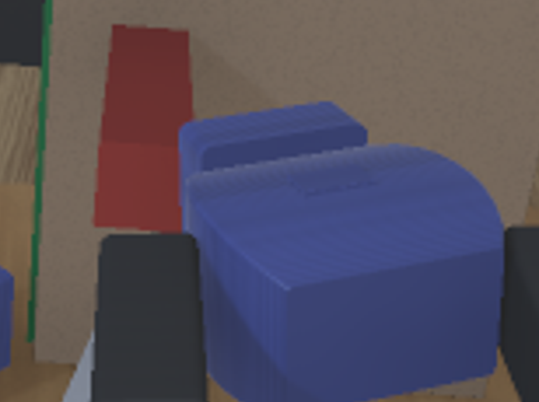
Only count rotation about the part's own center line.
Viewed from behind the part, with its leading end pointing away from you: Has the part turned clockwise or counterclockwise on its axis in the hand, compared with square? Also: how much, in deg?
counterclockwise, 1°

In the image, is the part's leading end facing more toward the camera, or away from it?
away

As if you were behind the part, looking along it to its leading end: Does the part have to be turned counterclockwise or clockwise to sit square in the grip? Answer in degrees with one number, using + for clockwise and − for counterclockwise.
1

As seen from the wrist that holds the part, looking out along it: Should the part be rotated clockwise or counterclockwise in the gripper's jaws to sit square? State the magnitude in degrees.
clockwise, 1°

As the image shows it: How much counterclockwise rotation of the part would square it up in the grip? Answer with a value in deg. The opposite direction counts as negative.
-1
